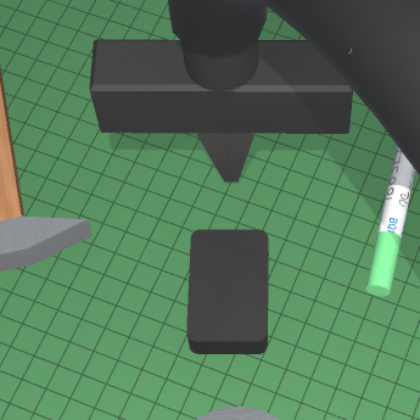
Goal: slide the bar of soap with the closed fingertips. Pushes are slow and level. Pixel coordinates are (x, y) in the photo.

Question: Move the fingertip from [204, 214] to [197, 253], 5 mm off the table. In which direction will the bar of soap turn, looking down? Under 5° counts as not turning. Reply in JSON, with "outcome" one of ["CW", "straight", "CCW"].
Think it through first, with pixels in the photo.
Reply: In the photo, it goes mostly down.
The center of mass is at [228, 291]. Projected to the push's height, it's at [229, 295].
The push's line passes left of the center of mass.
Pushing down, left of the center of mass, turns it counterclockwise.
Answer: {"outcome": "CCW"}
